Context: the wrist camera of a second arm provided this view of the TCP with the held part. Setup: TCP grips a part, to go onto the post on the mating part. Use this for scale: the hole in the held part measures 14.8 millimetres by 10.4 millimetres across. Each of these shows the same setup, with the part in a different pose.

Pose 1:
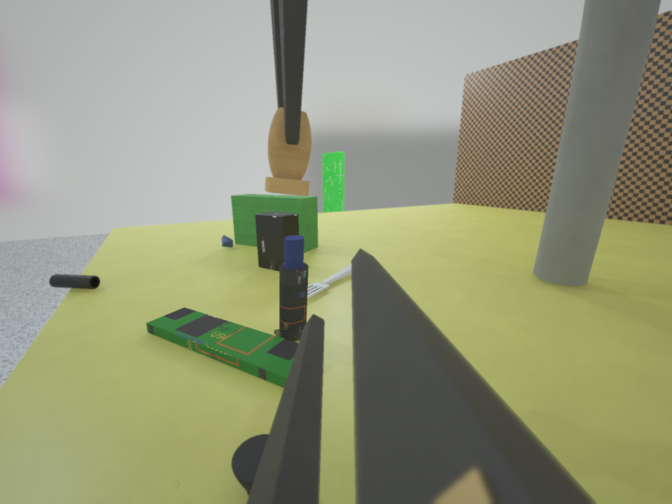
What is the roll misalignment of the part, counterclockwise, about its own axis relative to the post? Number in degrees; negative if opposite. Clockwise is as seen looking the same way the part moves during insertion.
-8
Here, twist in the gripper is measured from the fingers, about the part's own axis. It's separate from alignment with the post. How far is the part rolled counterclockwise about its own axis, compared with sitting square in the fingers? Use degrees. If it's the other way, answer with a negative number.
3
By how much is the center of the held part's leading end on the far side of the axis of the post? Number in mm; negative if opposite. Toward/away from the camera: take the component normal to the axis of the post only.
-1

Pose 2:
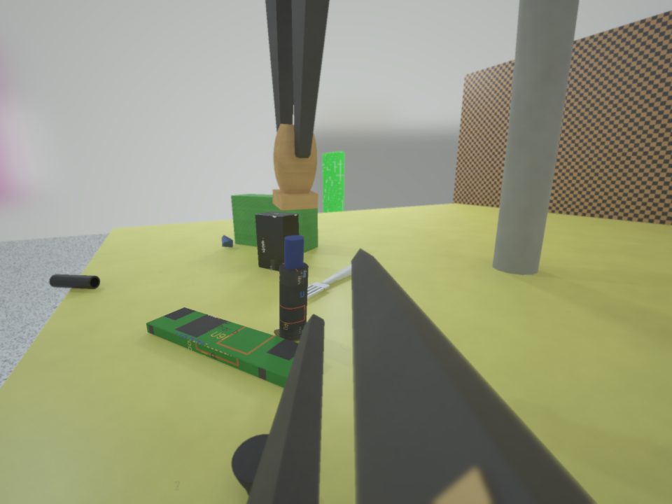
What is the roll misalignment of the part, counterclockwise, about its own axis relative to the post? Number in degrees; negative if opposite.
0
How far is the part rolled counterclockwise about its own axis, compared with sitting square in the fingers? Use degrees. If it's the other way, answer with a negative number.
0
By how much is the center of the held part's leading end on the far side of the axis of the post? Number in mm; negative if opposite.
0

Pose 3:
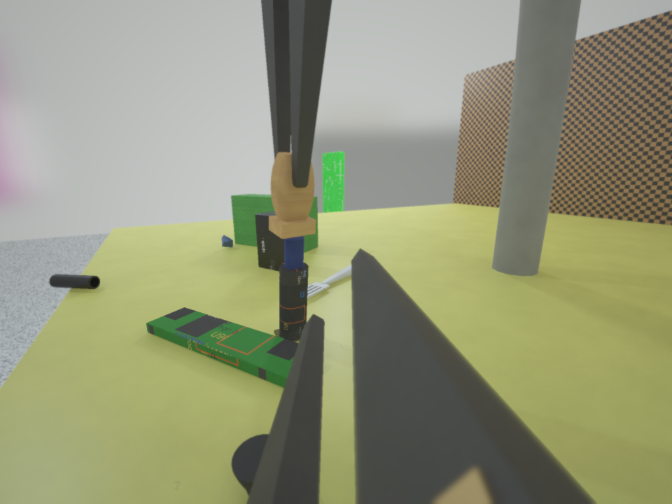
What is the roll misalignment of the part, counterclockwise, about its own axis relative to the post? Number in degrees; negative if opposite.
9
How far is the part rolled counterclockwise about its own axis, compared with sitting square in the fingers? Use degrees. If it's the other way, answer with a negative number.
9
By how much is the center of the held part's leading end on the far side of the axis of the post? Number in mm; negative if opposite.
-6

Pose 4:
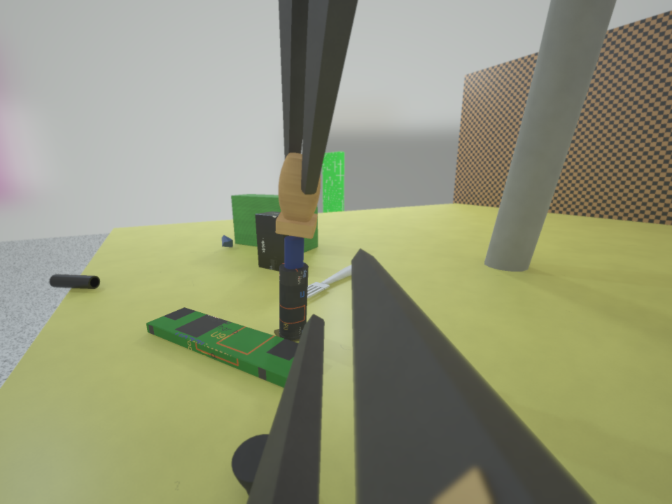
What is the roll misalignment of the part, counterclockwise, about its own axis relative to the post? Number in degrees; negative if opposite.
-31
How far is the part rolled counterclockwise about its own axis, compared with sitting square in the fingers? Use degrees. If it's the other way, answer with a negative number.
-31
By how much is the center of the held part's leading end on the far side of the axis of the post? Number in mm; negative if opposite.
1

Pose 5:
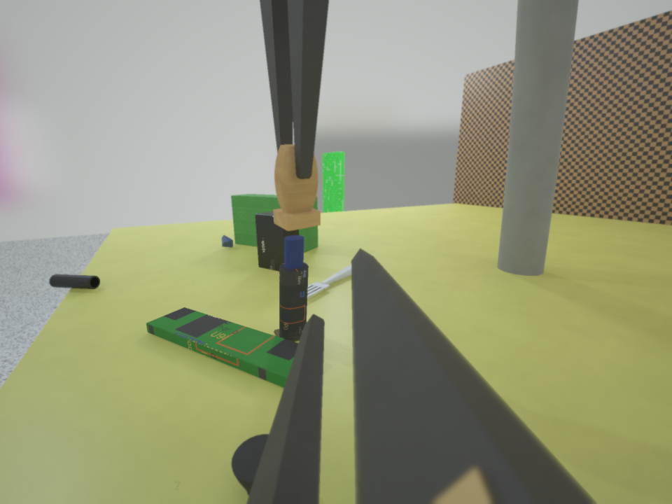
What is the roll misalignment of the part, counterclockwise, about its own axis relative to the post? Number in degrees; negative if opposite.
10
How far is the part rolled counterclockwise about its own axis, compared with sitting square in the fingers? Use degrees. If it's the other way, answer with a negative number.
10
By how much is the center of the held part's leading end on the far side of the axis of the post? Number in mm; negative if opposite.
-4

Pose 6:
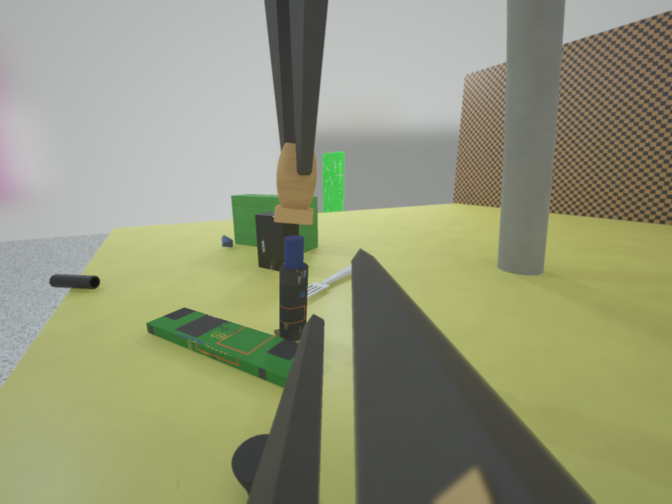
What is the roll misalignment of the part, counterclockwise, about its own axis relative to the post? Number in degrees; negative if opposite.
-21
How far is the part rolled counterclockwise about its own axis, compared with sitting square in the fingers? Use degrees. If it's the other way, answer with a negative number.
-21
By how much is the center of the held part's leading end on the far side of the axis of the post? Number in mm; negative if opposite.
1

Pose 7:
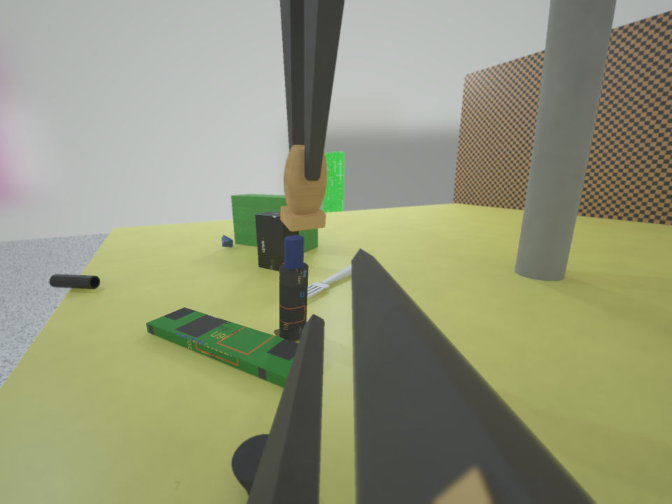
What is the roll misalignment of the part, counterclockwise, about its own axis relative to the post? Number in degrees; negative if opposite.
2
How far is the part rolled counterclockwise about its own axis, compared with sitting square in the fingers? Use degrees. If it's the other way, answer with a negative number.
7
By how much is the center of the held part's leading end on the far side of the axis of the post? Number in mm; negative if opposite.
-2
